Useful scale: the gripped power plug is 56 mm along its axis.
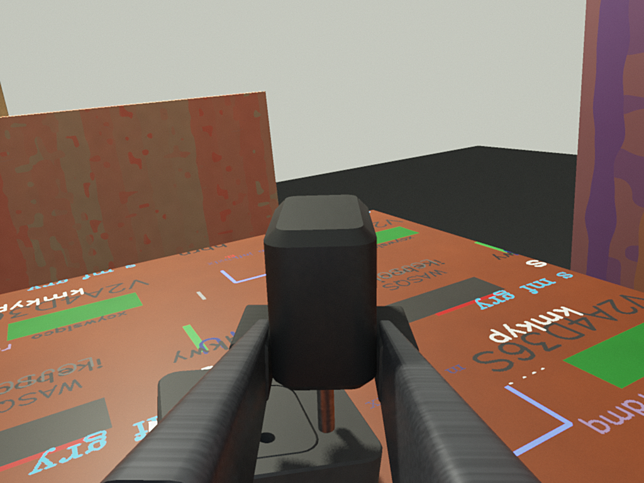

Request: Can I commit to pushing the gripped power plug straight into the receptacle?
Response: Not yet. Swing the gripped power plug's rear end 7° to the right and 3° further from the camera, pivoting on its leading end. Turn it 19° anticlockwise, as seen from its rear end. Move the gripped power plug 18.8 mm to the left and 5.7 mm further from the camera. Then guide it straight in.
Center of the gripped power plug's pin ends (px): (326, 407)
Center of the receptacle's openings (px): (259, 418)
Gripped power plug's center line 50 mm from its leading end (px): (321, 234)
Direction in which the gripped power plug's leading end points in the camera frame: [0.03, 0.95, 0.30]
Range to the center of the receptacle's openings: 16.3 cm
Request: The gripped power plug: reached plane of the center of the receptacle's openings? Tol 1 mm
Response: No
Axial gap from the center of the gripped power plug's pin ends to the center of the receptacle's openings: 8.6 mm
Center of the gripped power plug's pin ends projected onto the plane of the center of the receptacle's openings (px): (323, 434)
